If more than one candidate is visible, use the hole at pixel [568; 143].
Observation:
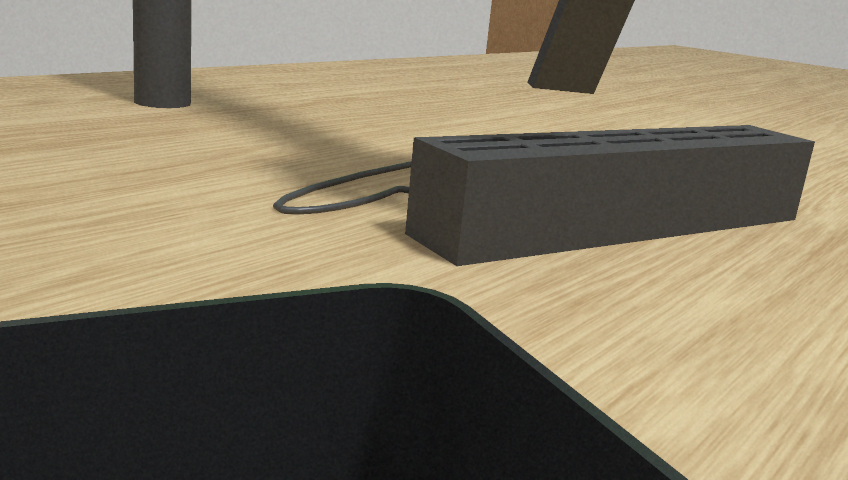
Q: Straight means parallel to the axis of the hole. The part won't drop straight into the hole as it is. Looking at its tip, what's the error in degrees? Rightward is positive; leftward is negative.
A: -13.8°
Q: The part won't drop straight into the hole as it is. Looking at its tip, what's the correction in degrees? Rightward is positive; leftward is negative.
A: +13.8°
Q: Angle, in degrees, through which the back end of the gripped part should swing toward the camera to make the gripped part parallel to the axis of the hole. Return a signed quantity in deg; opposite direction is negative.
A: -11.2
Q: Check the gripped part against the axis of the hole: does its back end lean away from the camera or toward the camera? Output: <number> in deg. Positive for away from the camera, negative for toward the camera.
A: -11.2
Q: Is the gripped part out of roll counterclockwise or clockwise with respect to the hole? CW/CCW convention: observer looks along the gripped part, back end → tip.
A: Clockwise
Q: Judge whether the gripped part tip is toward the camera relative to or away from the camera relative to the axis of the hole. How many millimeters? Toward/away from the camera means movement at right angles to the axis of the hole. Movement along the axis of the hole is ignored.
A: Hard to tell from this view: probably between 6.0 mm toward and 5.0 mm away. A closer look or another angle would help.
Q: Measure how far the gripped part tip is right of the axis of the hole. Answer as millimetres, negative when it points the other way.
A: -6.9
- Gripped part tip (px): (560, 88)
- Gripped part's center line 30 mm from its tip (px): (586, 26)
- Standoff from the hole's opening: 25.3 mm
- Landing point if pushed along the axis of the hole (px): (552, 143)
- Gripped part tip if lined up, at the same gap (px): (576, 89)
